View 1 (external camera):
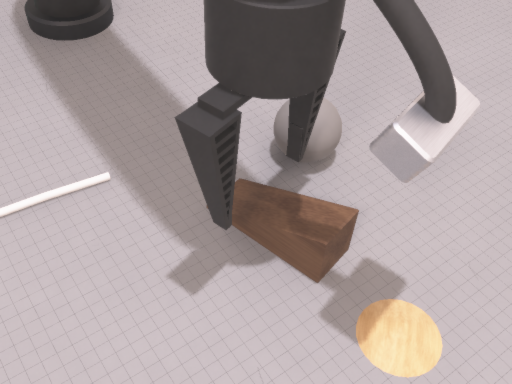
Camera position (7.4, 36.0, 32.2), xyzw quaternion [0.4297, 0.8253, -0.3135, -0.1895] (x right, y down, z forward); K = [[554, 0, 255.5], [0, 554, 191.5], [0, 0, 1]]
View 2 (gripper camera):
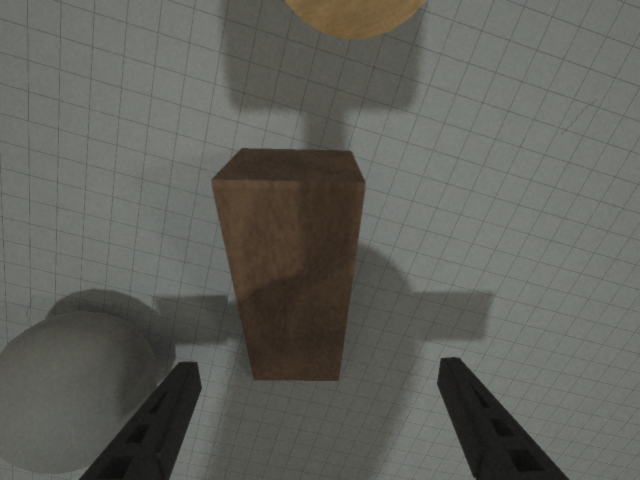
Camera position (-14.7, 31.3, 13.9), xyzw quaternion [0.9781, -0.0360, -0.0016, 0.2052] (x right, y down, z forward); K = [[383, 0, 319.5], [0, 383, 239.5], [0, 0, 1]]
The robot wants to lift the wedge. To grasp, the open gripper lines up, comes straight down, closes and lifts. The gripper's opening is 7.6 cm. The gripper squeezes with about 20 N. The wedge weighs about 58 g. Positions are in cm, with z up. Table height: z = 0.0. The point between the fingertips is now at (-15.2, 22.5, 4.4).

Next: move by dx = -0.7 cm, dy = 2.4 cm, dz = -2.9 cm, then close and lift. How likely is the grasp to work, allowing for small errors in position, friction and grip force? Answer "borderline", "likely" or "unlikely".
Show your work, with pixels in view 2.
Open fingertips: (188, 267) and (398, 264)
Their height above the table: 1.5 cm
Way in: clear.
The fingers overlap it by 1.6 cm from their tips.
Width at the pads: 3.8 cm
Once gripped, the pads press on it head-on.
Weight: about 58 g
Center of mass: (294, 260), 0.2 cm horizontally from the middle of where it's gripped
The pads can hold that.
Answer: likely

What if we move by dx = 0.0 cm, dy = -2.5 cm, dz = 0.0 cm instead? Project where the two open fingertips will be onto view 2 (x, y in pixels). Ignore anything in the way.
(214, 431) and (434, 427)

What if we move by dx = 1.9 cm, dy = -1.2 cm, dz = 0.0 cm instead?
(265, 399) and (494, 395)

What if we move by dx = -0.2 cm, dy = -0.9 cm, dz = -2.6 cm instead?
(218, 345) and (413, 342)

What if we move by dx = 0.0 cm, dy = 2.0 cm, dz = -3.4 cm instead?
(214, 268) and (414, 265)
